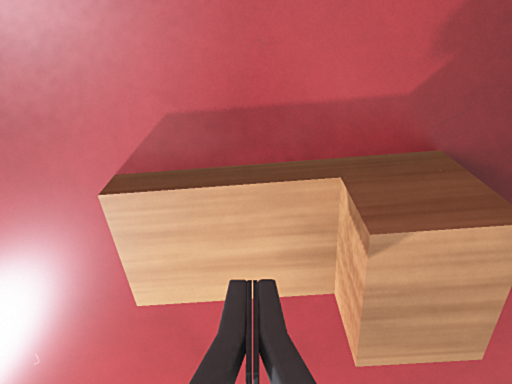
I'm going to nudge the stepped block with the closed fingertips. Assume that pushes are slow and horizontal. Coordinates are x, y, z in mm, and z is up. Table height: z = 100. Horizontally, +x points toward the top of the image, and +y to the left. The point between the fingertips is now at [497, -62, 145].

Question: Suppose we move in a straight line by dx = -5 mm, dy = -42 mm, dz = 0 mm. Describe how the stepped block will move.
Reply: It slides along with almost no turn.
